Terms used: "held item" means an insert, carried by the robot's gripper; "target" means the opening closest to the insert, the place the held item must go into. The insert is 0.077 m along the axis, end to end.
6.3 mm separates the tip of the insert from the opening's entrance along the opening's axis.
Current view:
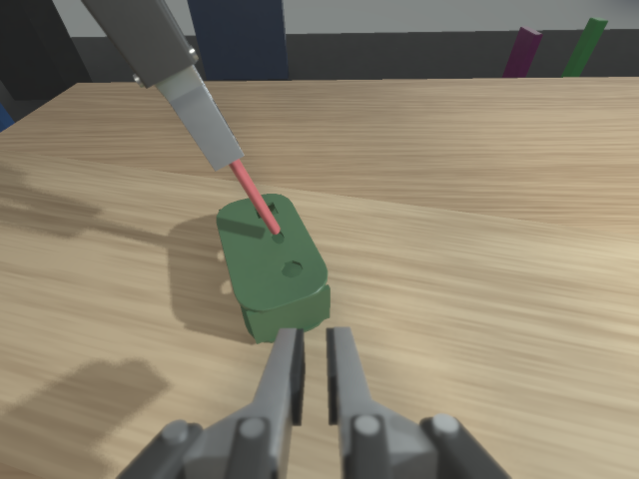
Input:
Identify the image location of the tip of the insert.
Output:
(274, 229)
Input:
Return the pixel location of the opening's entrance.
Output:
(277, 236)
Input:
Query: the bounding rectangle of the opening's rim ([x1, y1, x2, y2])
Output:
[271, 229, 284, 243]
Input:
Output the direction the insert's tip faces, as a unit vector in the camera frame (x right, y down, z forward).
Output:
[0.37, 0.72, 0.58]
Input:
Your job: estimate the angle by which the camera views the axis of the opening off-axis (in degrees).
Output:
46°
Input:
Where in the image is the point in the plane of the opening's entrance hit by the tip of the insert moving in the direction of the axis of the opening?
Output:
(276, 236)
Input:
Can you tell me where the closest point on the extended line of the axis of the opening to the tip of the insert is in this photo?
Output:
(276, 229)
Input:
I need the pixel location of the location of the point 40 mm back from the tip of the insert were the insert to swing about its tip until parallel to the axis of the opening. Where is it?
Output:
(265, 172)
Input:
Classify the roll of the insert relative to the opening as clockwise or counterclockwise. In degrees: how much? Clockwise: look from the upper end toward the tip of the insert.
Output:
0°
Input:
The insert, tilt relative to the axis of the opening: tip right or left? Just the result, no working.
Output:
right
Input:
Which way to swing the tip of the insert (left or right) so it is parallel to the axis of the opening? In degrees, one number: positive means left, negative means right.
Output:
19
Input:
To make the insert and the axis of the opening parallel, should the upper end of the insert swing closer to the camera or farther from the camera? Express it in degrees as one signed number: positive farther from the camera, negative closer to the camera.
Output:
-10
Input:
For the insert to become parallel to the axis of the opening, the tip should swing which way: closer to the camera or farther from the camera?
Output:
farther
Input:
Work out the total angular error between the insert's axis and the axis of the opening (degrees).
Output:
22°
